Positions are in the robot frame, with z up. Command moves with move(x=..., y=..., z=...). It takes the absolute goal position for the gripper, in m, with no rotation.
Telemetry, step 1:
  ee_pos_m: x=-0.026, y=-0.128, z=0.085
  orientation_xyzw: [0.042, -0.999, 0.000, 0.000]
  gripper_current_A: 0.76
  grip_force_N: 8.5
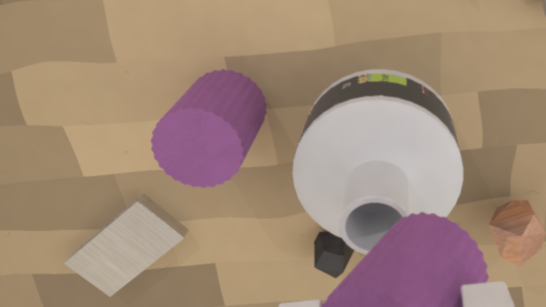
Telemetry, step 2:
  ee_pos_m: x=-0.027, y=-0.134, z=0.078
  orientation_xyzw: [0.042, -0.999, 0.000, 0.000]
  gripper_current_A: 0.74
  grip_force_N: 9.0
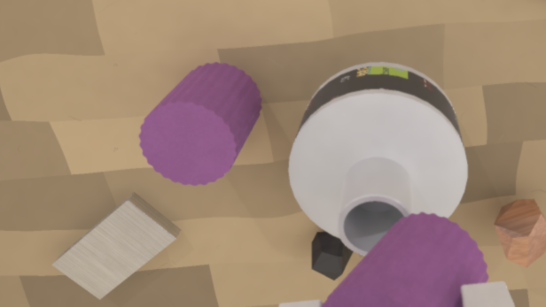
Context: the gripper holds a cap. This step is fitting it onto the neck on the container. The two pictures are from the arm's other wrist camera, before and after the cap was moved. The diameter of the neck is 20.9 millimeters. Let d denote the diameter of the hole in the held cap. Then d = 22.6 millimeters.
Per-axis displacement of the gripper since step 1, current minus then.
x=-0.001, y=-0.006, z=-0.007
